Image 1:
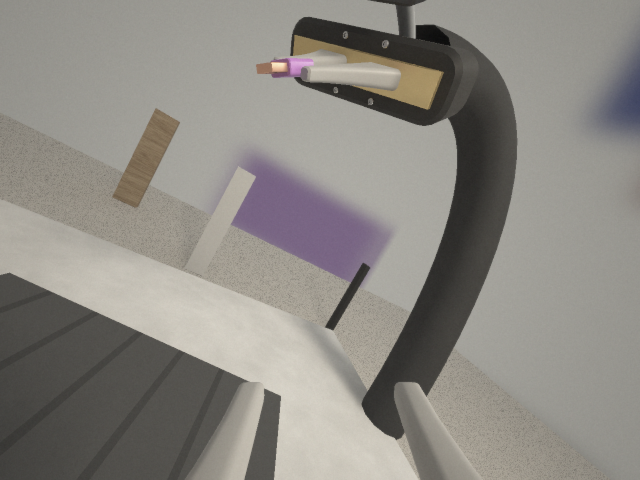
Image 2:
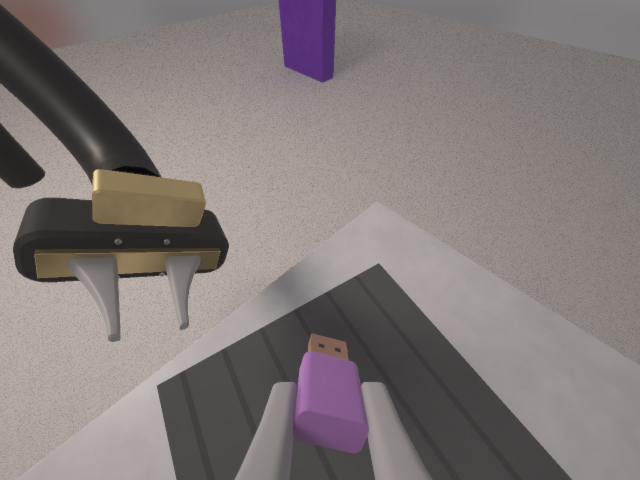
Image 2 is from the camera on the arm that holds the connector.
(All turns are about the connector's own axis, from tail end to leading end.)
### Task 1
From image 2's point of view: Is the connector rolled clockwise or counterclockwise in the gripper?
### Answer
Clockwise
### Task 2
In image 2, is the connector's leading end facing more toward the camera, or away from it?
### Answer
Away
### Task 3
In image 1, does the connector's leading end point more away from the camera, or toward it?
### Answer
Toward
